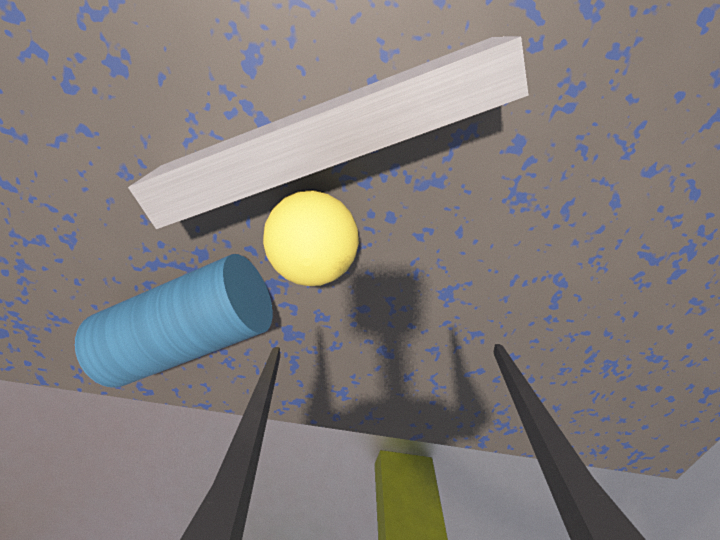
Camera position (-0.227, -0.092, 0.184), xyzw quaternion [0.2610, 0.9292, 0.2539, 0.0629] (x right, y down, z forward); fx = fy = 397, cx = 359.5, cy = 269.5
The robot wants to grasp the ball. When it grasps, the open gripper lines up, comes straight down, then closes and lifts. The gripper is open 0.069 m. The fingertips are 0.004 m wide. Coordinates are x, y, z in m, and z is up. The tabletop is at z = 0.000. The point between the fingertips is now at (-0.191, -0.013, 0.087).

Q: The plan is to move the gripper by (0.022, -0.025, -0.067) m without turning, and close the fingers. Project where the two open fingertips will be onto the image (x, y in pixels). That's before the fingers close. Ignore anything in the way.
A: (231, 234) and (384, 232)

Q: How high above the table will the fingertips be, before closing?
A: 0.020 m

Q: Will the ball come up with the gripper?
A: Yes
